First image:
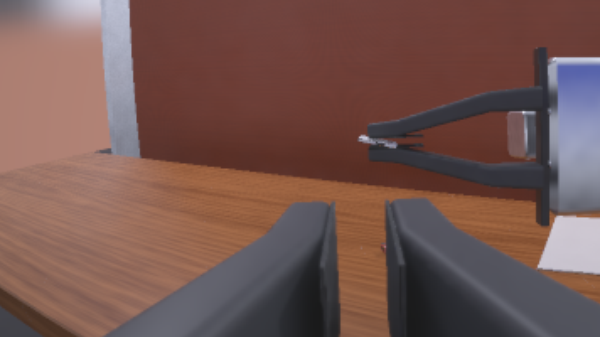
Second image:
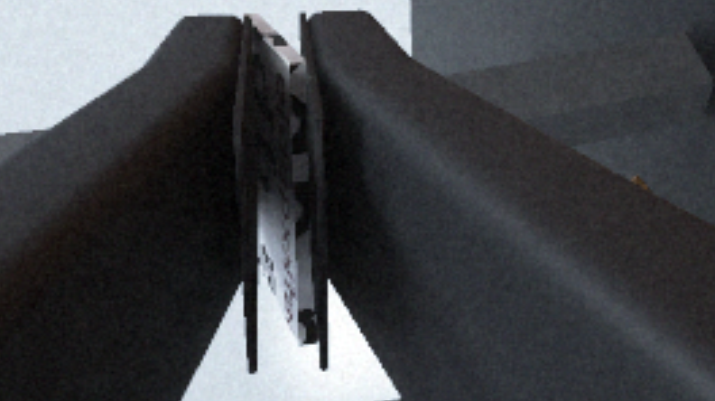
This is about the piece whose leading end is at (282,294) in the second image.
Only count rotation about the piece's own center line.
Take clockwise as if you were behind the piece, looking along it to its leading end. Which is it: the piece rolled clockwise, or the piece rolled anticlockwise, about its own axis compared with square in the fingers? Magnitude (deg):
anticlockwise, 13°
